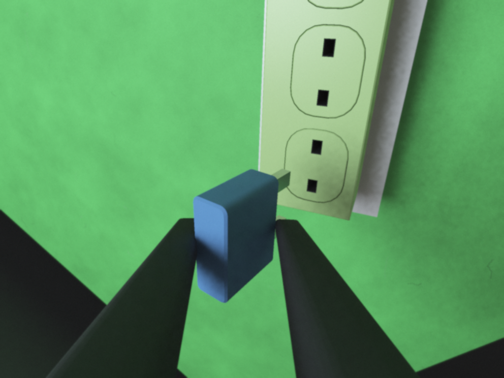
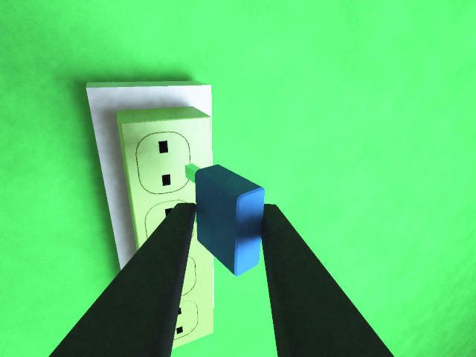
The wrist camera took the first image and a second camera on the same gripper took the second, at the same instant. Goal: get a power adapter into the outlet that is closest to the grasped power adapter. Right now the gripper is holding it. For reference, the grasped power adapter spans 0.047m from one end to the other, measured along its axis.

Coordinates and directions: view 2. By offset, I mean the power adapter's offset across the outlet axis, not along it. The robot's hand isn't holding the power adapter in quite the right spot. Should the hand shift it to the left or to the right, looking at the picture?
It should shift it to the left.
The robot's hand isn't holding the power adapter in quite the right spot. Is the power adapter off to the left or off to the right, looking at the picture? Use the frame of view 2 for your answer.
It's off to the right.
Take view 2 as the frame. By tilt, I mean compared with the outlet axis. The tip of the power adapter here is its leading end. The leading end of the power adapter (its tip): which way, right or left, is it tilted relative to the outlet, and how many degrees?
Left, 14°
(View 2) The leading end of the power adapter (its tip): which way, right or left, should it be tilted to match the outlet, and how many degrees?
Right, 14°
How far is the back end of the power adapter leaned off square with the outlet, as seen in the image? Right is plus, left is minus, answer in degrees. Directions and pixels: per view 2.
14°
